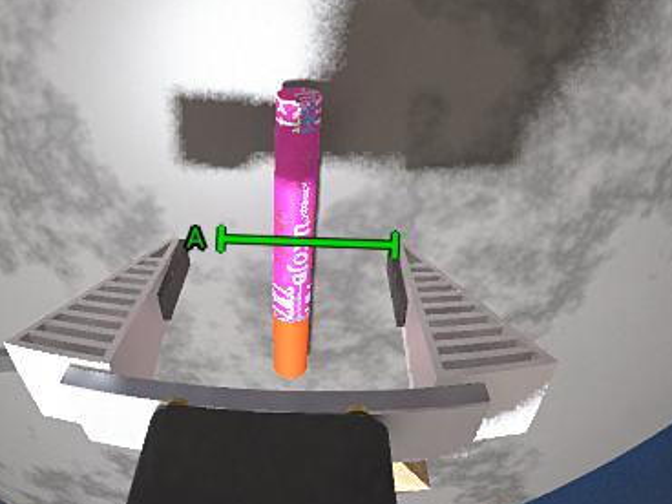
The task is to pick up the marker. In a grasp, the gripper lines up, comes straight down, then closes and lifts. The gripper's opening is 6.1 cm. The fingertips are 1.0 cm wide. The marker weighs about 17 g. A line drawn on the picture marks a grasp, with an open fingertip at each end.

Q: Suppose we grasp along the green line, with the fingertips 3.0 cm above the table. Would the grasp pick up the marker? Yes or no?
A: No
